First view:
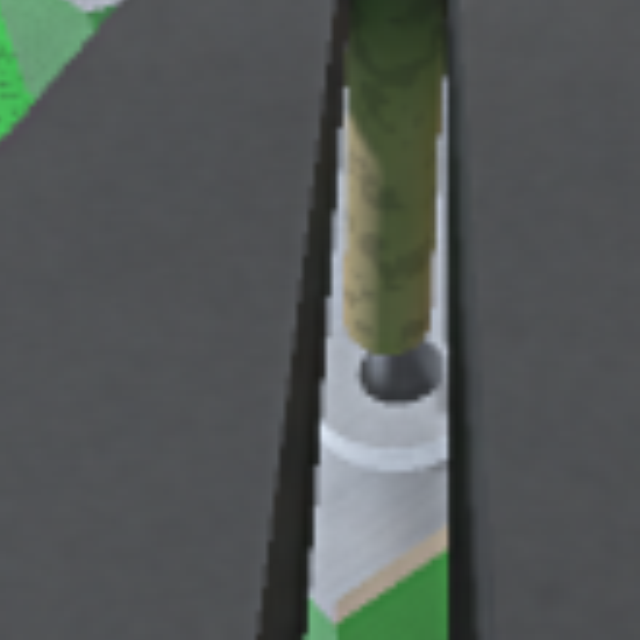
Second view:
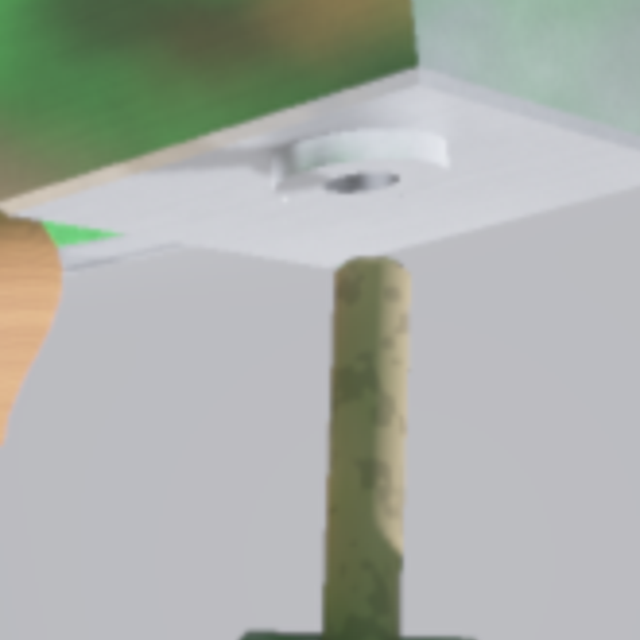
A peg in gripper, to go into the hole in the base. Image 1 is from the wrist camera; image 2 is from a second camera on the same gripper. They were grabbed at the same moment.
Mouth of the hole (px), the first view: (402, 370)
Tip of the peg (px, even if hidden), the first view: (387, 326)
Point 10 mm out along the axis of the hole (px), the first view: (386, 278)
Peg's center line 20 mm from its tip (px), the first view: (393, 150)
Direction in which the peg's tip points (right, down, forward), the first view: [-0.04, 0.75, 0.67]
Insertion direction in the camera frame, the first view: [0.10, 0.81, 0.58]
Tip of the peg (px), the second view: (372, 263)
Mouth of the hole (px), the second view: (360, 182)
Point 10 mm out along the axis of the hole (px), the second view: (373, 299)
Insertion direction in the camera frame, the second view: [-0.11, -0.99, 0.06]
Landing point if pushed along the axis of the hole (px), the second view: (363, 175)
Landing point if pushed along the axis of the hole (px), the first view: (399, 395)

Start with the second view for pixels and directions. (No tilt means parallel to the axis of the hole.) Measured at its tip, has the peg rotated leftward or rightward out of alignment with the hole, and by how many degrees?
Rightward, 8°

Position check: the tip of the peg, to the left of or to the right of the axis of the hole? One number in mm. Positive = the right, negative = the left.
+0.3

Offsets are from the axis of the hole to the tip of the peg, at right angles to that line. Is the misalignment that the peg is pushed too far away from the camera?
No

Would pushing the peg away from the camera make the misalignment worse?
No

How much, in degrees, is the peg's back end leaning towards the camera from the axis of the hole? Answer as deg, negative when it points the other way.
+7

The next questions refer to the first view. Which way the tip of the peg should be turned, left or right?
It should be turned to the right.

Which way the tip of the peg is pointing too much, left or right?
It points too much to the left.
